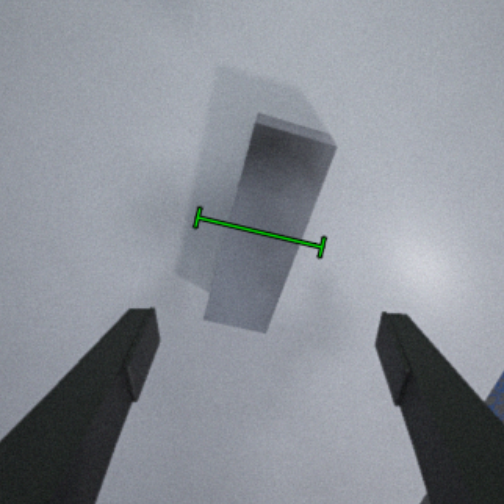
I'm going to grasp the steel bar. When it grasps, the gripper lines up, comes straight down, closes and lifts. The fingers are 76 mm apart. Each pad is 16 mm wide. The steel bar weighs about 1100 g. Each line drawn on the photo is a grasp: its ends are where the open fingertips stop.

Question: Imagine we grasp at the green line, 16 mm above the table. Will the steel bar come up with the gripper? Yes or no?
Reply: Yes
